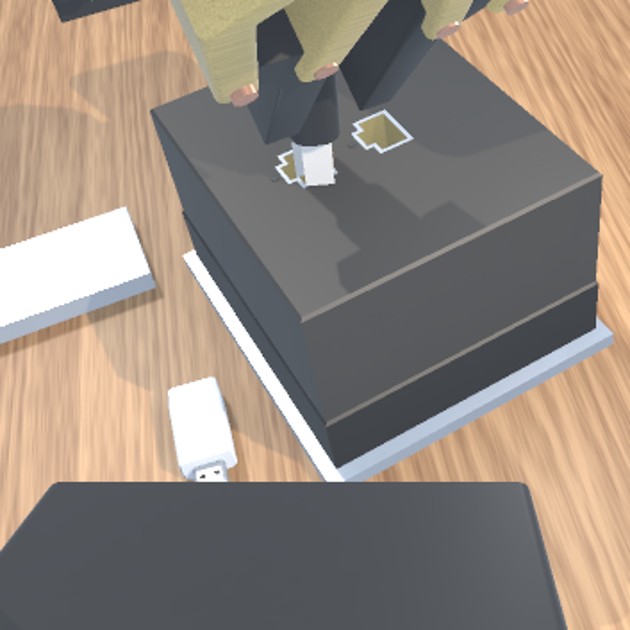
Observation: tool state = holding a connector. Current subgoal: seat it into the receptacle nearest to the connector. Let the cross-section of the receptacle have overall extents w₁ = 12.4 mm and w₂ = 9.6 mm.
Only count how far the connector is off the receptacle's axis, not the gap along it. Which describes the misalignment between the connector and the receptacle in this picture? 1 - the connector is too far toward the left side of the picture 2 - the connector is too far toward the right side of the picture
2
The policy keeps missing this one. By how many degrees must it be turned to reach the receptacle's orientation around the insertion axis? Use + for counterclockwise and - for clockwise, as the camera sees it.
25°
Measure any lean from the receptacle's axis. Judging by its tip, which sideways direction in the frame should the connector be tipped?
Right
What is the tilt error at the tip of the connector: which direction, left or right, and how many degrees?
Left, 3°
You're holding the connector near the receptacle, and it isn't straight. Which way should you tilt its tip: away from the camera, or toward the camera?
toward
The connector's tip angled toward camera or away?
away
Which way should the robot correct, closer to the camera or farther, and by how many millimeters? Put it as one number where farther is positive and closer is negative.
+3.4 mm
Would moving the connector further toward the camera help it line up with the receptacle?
No
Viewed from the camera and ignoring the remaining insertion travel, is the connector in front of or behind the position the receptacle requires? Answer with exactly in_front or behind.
in_front
